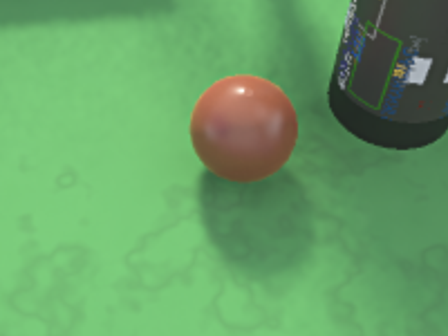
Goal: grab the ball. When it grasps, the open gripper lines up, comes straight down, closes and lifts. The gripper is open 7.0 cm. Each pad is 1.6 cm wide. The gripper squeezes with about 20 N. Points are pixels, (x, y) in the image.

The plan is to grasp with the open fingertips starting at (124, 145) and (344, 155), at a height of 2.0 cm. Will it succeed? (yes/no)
yes
